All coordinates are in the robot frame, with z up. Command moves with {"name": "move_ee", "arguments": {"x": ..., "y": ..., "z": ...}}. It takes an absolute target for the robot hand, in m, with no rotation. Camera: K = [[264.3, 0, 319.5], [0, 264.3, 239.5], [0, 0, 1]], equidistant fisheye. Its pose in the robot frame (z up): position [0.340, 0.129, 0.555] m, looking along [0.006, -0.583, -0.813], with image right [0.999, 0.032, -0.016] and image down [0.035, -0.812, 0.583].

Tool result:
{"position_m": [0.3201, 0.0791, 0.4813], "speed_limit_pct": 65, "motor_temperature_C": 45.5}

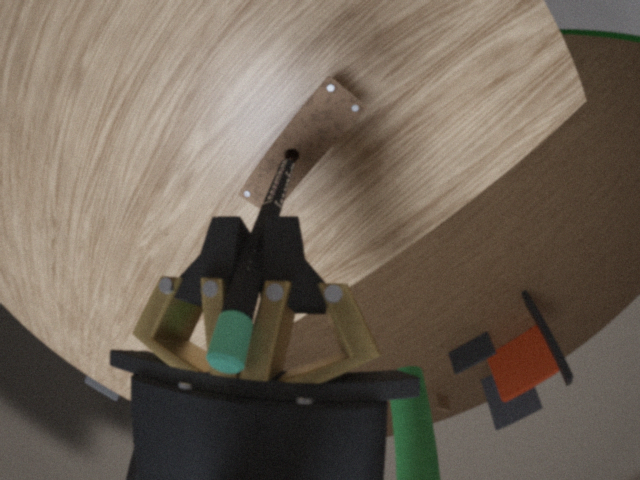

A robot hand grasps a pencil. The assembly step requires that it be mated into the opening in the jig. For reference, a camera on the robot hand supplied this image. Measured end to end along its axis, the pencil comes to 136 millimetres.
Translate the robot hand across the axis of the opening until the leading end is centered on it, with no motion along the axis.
{"name": "move_ee", "arguments": {"x": 0.3204, "y": 0.0791, "z": 0.4813}}
